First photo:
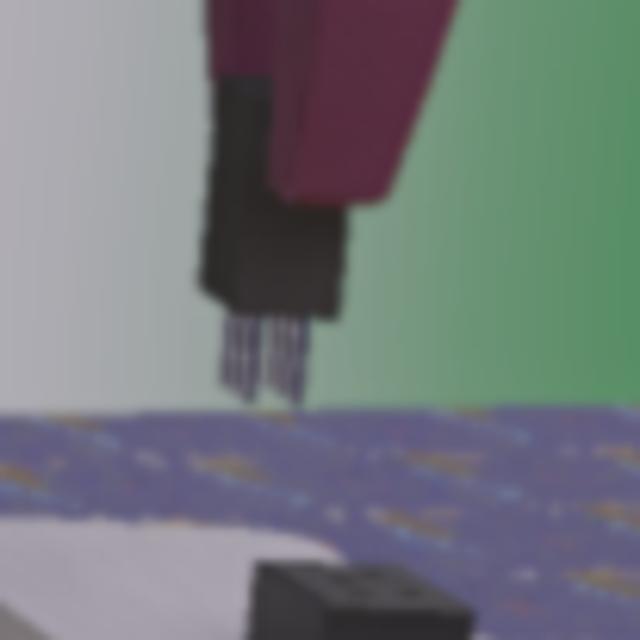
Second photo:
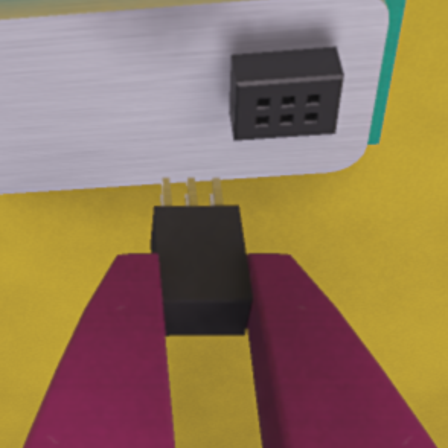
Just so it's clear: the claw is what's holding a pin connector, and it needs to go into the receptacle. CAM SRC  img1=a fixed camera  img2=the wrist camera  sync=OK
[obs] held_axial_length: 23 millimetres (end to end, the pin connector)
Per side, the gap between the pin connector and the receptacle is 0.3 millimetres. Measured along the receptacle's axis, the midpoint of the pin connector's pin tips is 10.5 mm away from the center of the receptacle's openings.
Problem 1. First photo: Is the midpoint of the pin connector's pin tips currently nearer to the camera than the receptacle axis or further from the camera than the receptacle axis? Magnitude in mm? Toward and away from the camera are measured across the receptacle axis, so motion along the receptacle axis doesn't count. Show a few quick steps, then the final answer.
The first photo: tip at (259, 395), receptacle at (364, 581)
The second photo: tip at (189, 188), receptacle at (287, 110)
Let g be the gap along the axis, d the offset away from the first photo's camera, and s the offset to the right in the first photo
s ≈ -8.9 mm
In the first photo it looks 12.5 mm out along the axis: 0.98 g + 0.18 d = 12.5
In the second photo it looks -15.3 mm across the axis (right is positive): -0.83 d + 0.55 s = -15.3
Solving: g = 10.5 mm, d = 12.5 mm
Answer: 12.5 mm further
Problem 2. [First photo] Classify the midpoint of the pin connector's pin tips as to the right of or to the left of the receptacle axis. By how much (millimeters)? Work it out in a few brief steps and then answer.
Tip at (259, 395), receptacle at (364, 581)
Gap along the axis ≈ 10.5 mm
Pushed straight in, it lands at (244, 537)
Its miss has a component of 124.2 px to the left
Scale that way ≈ 13.96 px/mm
Offset = 124.2 / 13.96 = 8.9 mm
Answer: 8.9 mm left
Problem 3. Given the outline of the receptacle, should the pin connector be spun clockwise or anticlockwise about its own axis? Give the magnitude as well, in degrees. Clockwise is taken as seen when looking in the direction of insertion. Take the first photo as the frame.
5° anticlockwise
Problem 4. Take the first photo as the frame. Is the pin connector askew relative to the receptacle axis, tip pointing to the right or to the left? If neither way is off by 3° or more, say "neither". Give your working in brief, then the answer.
Tip at (259, 395)
10 mm back along its center line: (272, 259)
If it were straight, that would be at (274, 259)
The difference has a component of 2.5 px to the left
At about 13.86 px/mm, that's 2.5 / 13.86 = 0.2 mm
Its rear end leans asin(0.2 / 10) = 1° that way, so its tip points to the right
Answer: neither
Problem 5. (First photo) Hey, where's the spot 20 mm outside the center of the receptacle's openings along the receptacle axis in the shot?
(395, 301)
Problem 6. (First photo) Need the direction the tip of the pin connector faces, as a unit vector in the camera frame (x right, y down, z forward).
[-0.09, 0.98, 0.16]
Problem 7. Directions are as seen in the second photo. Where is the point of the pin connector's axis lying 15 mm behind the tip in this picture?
(199, 272)
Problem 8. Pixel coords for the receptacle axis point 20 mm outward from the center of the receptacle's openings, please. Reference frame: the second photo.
(308, 213)
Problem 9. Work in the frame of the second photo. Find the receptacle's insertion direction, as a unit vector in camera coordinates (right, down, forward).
[0.01, -0.76, 0.65]
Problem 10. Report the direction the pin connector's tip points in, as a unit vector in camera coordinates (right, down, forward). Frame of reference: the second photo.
[0.00, -0.77, 0.63]
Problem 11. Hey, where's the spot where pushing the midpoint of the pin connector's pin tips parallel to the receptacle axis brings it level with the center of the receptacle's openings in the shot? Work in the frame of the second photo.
(183, 137)
